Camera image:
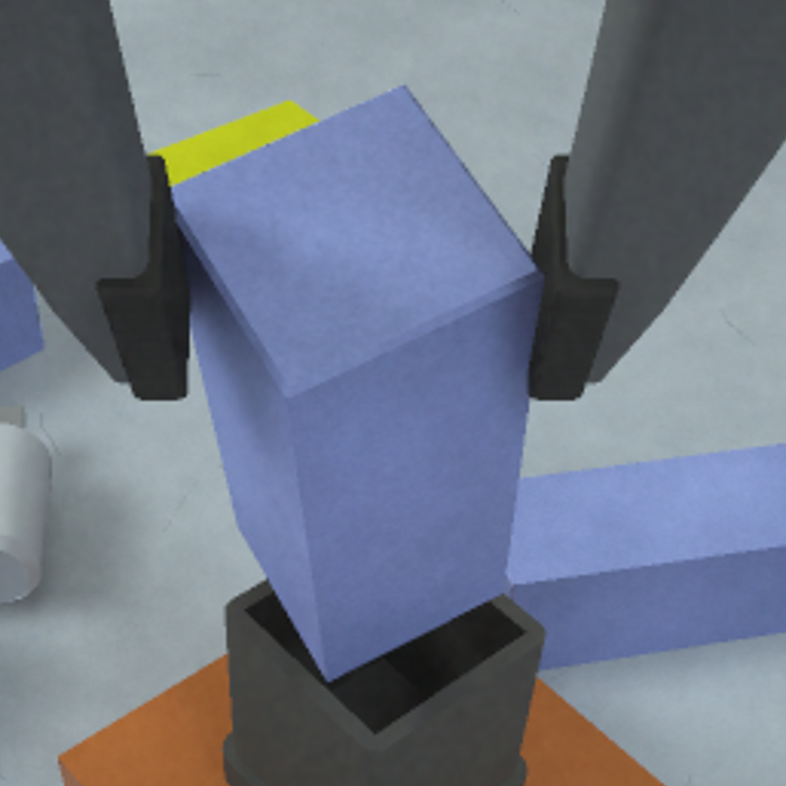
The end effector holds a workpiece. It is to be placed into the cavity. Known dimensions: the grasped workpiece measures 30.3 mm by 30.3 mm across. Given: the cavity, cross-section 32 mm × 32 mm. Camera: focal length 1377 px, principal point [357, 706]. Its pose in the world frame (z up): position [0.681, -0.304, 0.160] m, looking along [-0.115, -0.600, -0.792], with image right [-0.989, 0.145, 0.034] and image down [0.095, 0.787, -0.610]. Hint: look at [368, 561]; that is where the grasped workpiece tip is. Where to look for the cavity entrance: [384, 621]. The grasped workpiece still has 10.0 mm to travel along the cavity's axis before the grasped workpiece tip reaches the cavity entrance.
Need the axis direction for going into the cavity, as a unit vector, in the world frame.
[0.00, 0.00, -1.00]
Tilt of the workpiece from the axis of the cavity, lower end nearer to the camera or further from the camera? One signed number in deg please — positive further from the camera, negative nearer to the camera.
16
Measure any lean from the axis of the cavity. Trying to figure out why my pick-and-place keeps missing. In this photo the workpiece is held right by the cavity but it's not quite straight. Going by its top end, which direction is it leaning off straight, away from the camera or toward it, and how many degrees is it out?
Toward the camera, 16°
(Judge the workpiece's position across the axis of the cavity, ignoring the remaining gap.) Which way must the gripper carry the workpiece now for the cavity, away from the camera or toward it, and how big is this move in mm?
Toward the camera, 3 mm.
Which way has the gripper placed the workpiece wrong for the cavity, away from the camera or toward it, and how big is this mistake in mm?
Away from the camera, 3 mm.
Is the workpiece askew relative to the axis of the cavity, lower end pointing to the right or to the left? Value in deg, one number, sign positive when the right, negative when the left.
3
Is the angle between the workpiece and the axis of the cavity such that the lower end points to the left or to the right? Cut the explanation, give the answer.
right
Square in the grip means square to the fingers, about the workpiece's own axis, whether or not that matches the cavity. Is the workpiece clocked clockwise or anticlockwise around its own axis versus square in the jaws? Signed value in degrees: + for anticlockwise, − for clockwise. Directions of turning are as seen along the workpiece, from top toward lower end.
28
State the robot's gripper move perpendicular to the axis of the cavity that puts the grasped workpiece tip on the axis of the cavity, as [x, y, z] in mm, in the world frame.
[-2.4, 3.8, 0.0]
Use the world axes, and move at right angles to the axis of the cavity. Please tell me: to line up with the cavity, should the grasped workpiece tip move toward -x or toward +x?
-x
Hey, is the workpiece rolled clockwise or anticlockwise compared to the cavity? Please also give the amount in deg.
clockwise, 12°
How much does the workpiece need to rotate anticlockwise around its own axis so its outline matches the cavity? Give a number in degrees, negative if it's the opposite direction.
12
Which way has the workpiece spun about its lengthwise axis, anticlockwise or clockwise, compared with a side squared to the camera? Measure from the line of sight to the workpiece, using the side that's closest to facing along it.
anticlockwise
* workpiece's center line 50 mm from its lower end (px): [356, 367]
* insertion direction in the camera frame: [-0.03, 0.61, 0.79]
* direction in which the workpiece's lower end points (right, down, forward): [0.04, 0.37, 0.93]
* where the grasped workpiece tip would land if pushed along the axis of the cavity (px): [366, 604]
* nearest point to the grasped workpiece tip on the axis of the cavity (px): [388, 578]
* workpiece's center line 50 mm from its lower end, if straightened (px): [384, 286]
